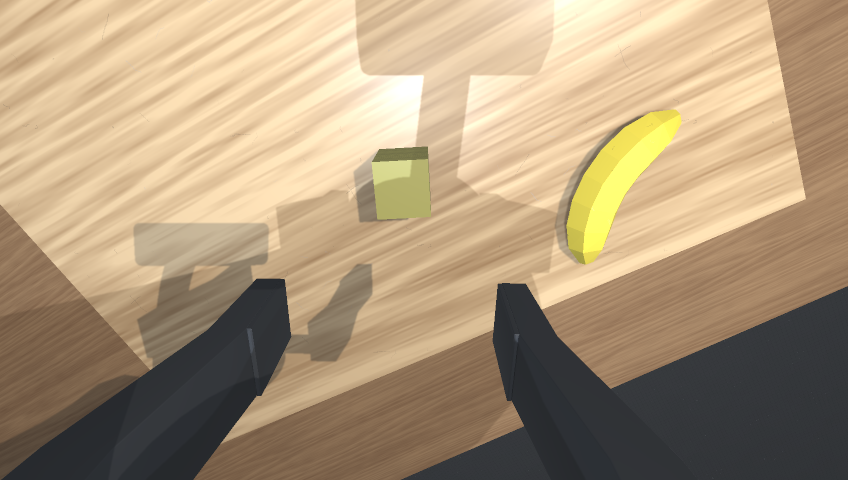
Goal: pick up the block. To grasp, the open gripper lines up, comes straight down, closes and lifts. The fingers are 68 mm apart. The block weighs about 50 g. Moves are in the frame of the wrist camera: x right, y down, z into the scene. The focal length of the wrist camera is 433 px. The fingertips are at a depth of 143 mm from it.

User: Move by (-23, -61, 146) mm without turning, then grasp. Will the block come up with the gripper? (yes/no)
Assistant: no

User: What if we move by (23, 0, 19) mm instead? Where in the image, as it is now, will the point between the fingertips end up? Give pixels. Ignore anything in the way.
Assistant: (457, 302)

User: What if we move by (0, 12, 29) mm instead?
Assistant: (397, 328)

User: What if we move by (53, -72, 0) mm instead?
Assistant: (552, 92)

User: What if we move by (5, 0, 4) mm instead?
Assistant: (406, 309)

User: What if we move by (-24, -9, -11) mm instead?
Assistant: (311, 286)

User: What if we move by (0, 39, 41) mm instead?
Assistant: (398, 387)

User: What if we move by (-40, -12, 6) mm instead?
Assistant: (276, 272)

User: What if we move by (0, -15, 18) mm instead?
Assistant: (395, 261)
